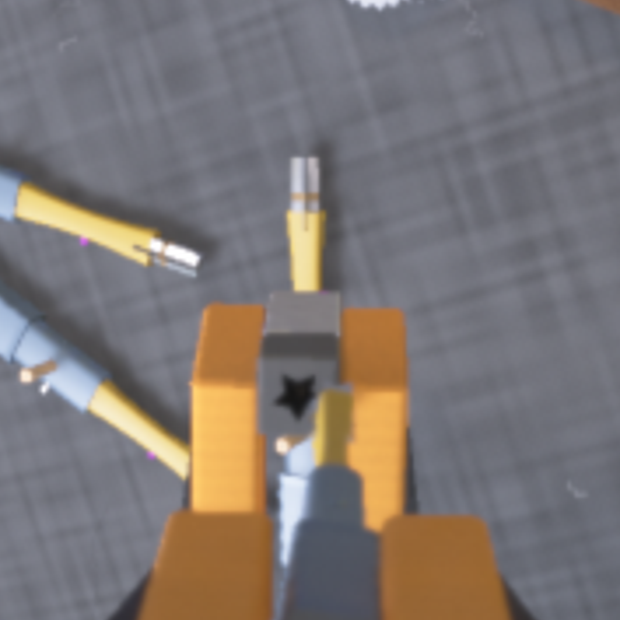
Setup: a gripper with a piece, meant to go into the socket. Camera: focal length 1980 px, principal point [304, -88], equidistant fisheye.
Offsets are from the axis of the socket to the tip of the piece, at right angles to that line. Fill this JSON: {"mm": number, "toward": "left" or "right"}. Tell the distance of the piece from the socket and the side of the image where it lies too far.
{"mm": 3.3, "toward": "right"}

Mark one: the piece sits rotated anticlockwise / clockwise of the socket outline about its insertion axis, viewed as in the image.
clockwise

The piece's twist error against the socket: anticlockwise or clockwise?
The twist error is clockwise.
